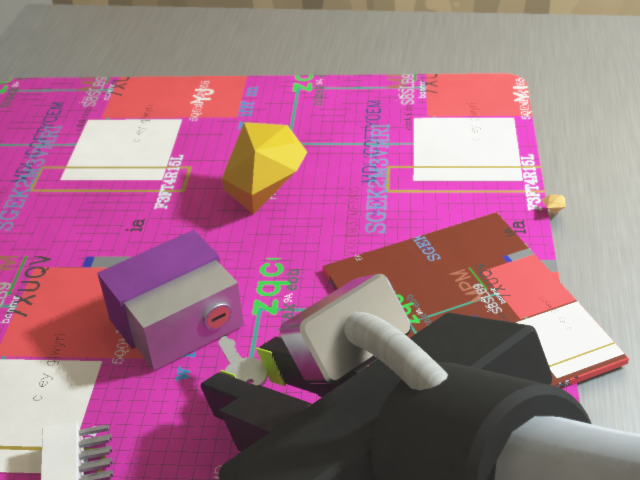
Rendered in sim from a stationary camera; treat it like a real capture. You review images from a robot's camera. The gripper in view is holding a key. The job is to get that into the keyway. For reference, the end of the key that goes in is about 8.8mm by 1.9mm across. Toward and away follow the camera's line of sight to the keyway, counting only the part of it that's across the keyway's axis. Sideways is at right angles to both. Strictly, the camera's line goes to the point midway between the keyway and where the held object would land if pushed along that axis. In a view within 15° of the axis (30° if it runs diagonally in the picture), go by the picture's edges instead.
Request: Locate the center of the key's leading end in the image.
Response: x=223, y=337
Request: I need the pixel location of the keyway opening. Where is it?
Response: x=218, y=317
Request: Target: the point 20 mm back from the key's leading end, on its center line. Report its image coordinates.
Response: x=236, y=360
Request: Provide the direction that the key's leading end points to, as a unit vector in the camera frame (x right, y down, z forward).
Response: [-0.44, -0.55, 0.71]
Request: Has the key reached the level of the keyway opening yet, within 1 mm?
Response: no
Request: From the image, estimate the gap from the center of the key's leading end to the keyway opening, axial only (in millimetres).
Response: 17.7
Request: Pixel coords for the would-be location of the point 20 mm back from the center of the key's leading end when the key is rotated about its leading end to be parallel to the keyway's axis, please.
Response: x=241, y=358
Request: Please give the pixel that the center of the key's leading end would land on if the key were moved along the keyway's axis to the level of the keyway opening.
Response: x=208, y=320
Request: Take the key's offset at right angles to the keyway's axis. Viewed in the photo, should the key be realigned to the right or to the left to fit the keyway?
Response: Right
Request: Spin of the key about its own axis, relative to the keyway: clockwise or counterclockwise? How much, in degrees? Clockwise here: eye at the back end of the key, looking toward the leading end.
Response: 1 degree counterclockwise
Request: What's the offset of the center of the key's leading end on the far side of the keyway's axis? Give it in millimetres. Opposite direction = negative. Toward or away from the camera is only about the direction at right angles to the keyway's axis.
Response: -4.0
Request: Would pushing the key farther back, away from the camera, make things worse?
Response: No
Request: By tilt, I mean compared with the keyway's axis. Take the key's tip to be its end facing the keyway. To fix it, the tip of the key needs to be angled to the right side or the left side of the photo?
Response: It needs to be angled to the left side.
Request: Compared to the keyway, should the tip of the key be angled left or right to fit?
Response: Left.
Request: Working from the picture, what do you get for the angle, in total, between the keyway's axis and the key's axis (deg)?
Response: 8
